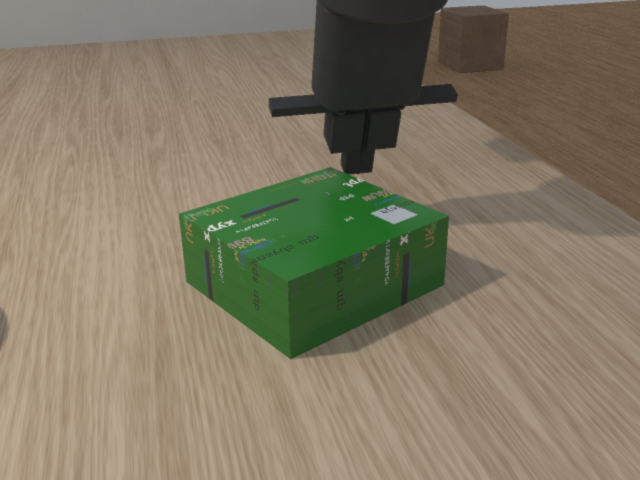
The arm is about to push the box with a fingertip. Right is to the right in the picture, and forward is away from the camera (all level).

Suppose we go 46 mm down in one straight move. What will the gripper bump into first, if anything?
The box
